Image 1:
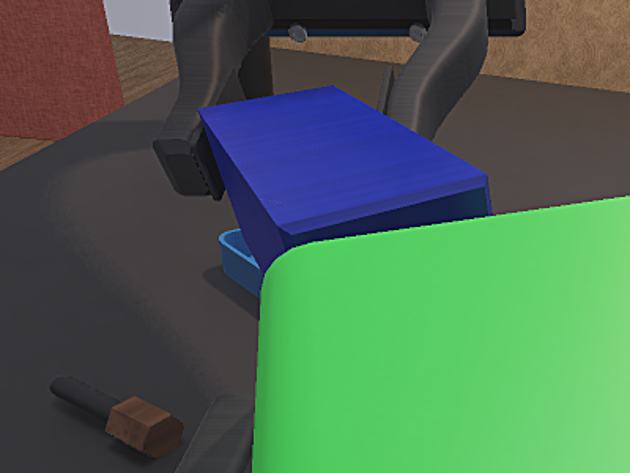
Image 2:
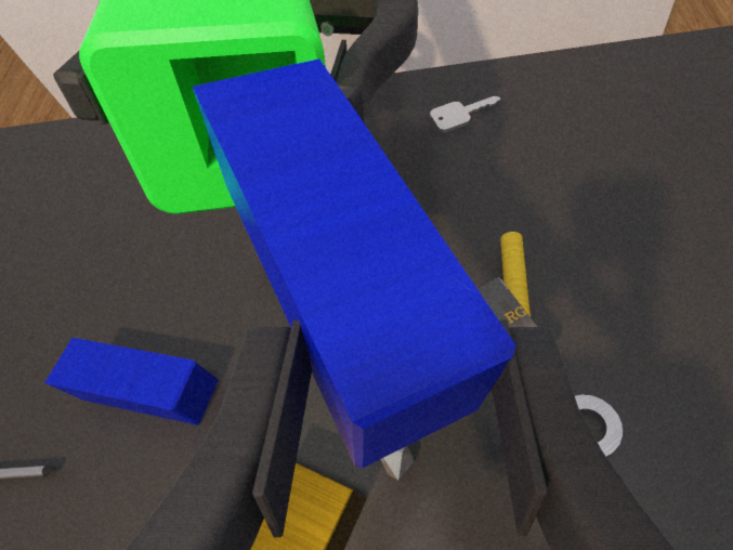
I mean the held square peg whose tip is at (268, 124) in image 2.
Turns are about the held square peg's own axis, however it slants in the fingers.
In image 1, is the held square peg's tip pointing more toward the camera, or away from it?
Toward
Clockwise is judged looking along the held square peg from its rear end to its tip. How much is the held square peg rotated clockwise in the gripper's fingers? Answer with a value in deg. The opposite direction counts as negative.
+5
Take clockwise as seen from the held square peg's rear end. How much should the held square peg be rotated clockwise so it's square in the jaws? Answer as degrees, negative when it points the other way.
-5
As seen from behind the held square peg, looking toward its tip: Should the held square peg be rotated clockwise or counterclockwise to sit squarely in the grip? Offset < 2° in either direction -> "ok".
Counterclockwise
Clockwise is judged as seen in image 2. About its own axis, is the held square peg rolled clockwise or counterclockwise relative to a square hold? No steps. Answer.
Clockwise
